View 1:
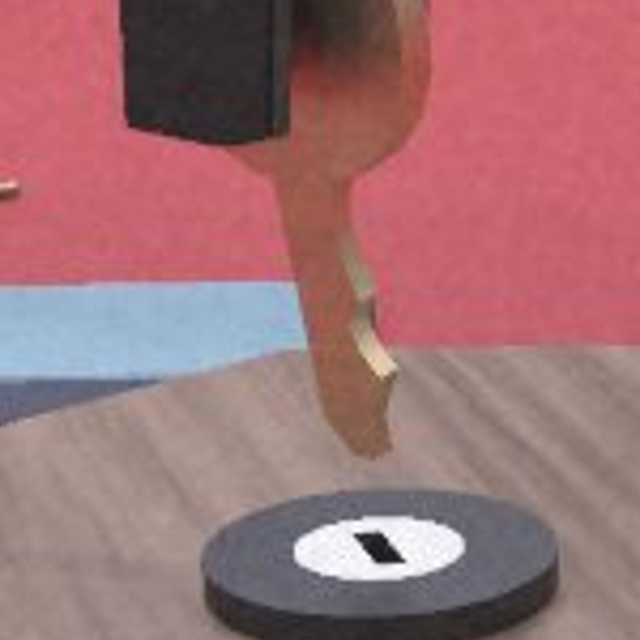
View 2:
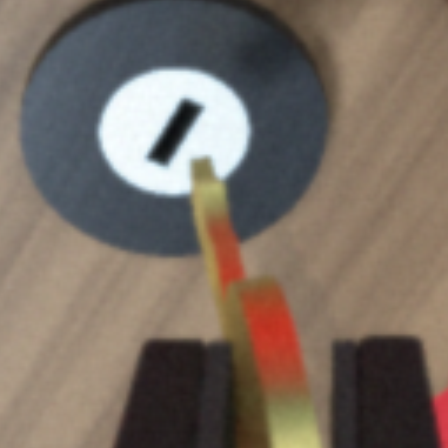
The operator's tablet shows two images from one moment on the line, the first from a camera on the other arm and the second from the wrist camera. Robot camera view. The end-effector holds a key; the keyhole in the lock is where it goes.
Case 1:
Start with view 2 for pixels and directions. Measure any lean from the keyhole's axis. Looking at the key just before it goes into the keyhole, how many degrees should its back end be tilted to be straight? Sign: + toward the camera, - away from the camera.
+3.1°

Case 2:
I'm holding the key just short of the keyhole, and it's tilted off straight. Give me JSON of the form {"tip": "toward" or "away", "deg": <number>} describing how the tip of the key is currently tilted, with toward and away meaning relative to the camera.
{"tip": "toward", "deg": 3.1}
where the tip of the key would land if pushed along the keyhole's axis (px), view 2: [199, 110]
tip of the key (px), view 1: [373, 453]
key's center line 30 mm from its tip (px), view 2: [264, 419]
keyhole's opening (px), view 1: [378, 548]

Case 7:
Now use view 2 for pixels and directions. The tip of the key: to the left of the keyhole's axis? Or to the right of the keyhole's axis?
right

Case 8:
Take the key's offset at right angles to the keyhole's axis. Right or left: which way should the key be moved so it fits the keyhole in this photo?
left
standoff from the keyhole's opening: 9 mm

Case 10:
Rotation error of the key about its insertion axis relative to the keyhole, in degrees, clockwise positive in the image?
-30.6

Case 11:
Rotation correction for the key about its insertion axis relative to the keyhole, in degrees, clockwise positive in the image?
+30.6
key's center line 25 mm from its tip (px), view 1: [308, 137]
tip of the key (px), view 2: [200, 166]
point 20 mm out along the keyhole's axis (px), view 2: [173, 269]
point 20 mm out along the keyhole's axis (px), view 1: [366, 299]
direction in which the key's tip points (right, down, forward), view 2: [-0.24, -0.49, 0.84]
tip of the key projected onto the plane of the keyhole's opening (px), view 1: [378, 563]
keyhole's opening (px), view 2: [174, 132]

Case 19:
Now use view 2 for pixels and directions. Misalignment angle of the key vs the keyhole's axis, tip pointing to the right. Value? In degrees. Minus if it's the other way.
-8.4

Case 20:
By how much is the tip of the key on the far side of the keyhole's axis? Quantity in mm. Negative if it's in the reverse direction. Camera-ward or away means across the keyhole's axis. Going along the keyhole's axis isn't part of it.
-2

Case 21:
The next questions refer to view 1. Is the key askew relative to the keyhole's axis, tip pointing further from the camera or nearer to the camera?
further

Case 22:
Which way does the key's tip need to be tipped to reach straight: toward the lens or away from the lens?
Toward the lens, by 3.5°.
